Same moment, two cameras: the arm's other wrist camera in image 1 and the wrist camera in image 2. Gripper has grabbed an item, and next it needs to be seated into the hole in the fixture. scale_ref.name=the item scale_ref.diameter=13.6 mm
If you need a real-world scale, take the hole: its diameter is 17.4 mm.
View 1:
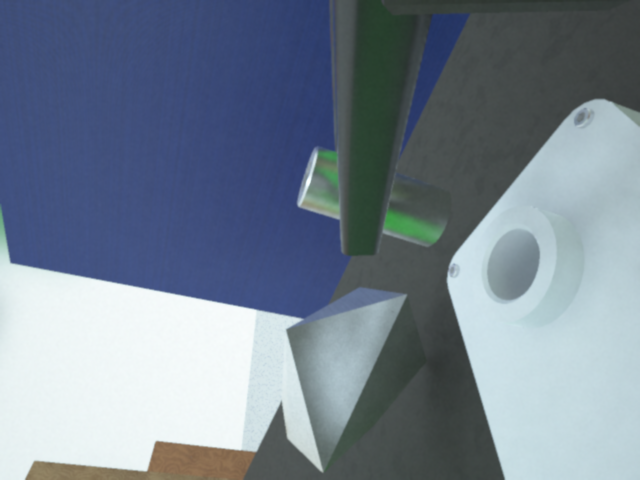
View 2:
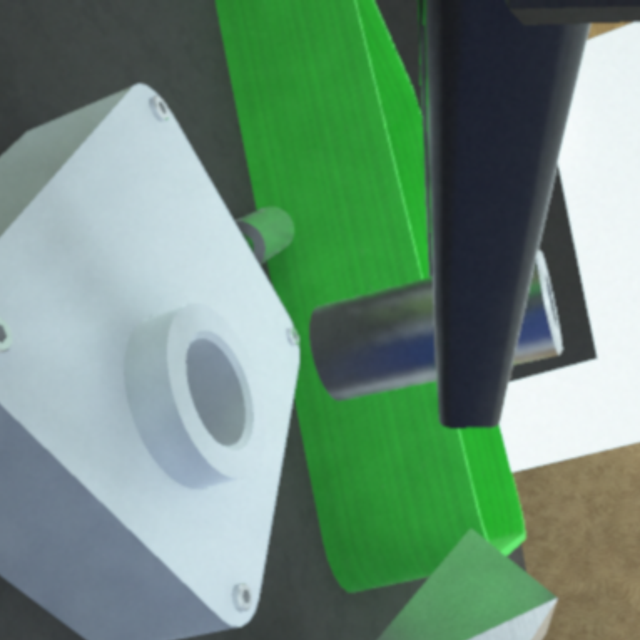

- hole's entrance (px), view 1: (508, 263)
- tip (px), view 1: (435, 217)
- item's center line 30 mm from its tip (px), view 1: (309, 177)
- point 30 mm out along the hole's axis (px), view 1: (392, 234)
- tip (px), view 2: (331, 353)
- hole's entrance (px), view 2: (222, 390)
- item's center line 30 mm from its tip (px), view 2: (545, 302)
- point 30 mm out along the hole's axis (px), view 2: (403, 336)
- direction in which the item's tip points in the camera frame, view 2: [-0.94, 0.19, 0.30]
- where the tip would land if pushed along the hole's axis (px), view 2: (202, 391)
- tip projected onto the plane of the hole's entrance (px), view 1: (511, 238)
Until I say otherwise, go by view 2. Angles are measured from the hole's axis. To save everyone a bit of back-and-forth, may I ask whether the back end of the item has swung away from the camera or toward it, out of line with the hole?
Toward
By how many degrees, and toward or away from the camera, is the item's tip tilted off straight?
4 degrees, away from the camera.
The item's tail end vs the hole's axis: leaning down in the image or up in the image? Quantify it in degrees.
down, 3°
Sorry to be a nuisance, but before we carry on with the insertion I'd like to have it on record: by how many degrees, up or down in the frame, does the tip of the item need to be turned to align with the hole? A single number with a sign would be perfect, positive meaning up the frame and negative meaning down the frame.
-3°
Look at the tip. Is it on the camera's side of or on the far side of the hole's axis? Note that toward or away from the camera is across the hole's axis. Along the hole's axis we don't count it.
camera's side
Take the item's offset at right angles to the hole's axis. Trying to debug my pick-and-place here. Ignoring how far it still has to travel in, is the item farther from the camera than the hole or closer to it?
Closer
